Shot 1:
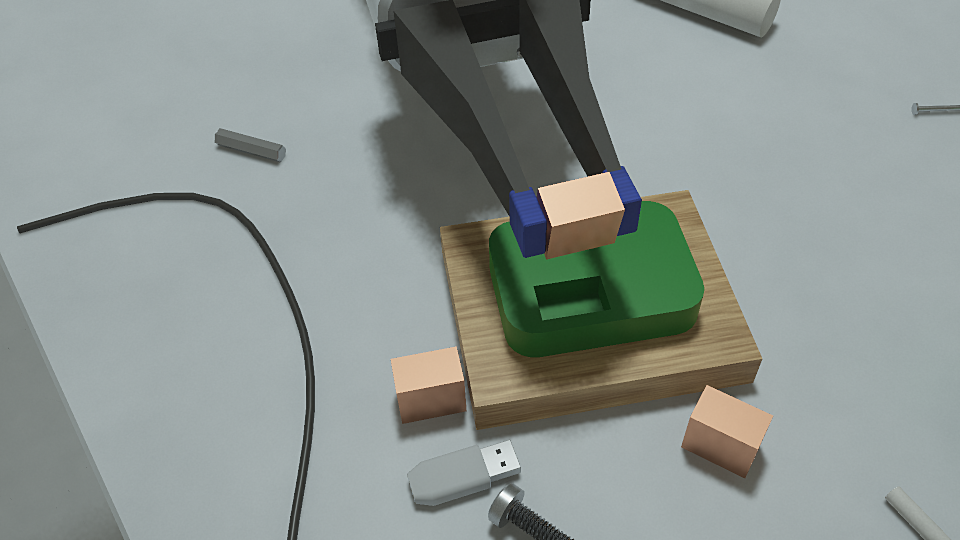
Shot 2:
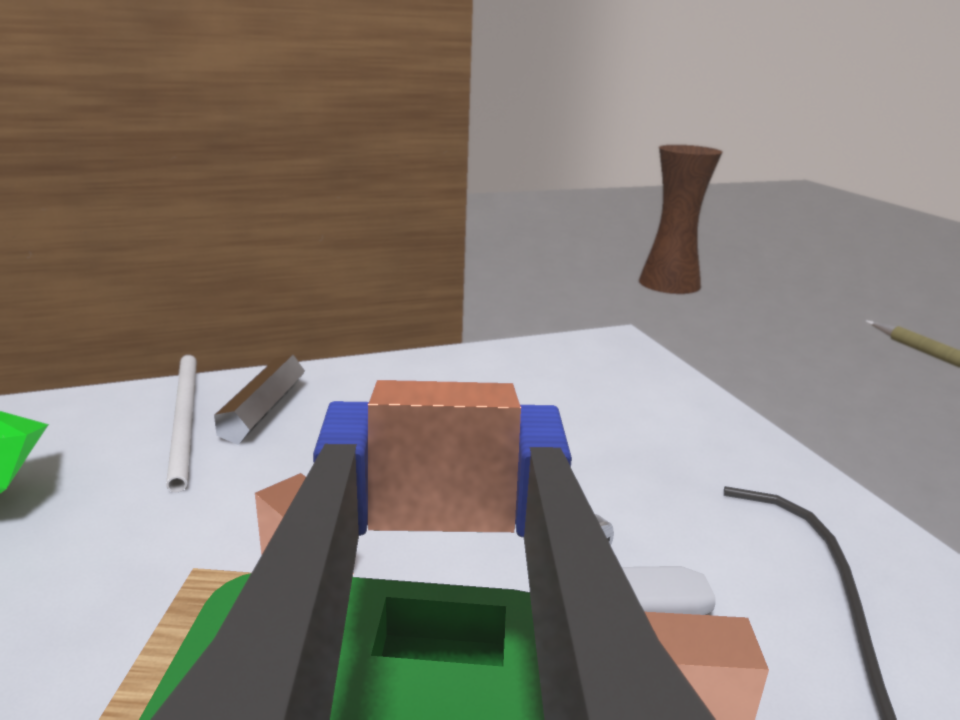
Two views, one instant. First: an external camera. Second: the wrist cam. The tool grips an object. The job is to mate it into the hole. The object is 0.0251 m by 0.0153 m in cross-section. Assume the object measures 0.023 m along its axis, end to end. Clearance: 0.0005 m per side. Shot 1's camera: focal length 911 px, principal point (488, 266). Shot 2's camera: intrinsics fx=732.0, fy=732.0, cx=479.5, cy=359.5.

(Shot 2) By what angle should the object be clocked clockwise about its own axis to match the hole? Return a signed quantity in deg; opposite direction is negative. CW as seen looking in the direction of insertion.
6
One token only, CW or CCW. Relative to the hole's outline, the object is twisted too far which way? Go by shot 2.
CCW
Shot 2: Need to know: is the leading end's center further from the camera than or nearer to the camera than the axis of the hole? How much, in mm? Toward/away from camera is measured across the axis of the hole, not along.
nearer, 4 mm
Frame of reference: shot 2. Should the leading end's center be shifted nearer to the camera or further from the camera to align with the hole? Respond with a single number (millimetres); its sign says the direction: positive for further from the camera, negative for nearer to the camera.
4
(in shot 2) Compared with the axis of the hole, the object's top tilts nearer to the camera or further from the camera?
further
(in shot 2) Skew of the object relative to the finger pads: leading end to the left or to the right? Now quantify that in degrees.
0°
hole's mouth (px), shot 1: (571, 297)
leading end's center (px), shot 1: (573, 232)
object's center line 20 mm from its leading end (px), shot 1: (580, 202)
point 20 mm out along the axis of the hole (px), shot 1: (574, 264)
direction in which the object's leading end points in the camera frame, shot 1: [-0.03, 0.46, 0.89]
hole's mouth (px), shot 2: (441, 629)
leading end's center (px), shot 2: (441, 512)
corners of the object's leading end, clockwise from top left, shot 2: (376, 493), (507, 496), (514, 532), (367, 530)
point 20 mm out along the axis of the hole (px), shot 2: (443, 552)
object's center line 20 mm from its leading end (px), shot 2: (444, 406)
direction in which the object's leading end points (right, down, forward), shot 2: [-0.04, 0.97, 0.23]
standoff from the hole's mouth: 32 mm
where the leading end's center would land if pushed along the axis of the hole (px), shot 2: (439, 645)
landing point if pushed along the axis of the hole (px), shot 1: (569, 289)
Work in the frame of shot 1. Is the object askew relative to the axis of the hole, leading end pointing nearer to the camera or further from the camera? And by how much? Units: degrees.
further, 11°
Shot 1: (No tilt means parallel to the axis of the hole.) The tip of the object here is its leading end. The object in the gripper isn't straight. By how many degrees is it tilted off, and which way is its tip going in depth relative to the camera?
11°, tip away from the camera
